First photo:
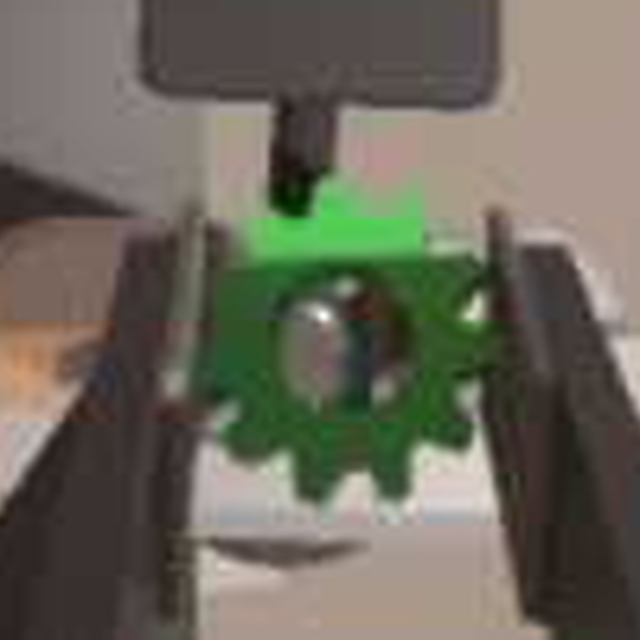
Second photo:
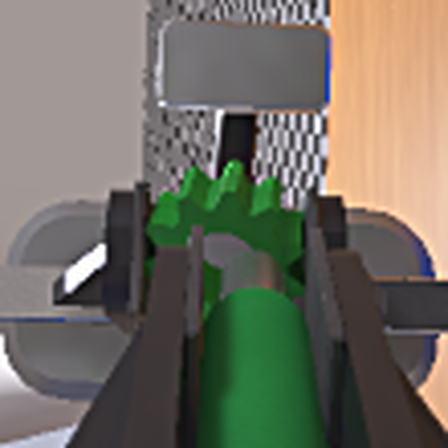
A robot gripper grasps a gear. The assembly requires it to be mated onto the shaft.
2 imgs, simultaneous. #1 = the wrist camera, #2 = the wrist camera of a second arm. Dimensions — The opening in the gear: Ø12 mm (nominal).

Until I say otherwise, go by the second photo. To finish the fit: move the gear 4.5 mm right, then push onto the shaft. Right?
Not yet. Tilt the gear's back end 5.9° left and 3.2° away from the camera, pivoting on its leading end. Then make that move, and push it straight on.
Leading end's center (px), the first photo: (349, 352)
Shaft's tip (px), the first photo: (296, 353)
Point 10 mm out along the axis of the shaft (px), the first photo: (298, 347)
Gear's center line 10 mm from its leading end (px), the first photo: (342, 337)
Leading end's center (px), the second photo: (221, 269)
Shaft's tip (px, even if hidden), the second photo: (251, 276)
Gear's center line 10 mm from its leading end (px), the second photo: (227, 238)
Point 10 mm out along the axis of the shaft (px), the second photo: (250, 248)
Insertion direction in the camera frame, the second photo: [-0.02, 0.18, -0.98]
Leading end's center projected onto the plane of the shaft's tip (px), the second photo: (221, 274)
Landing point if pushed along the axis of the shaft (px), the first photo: (348, 353)
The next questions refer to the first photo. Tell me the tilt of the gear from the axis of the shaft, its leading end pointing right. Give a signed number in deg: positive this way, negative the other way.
5.6
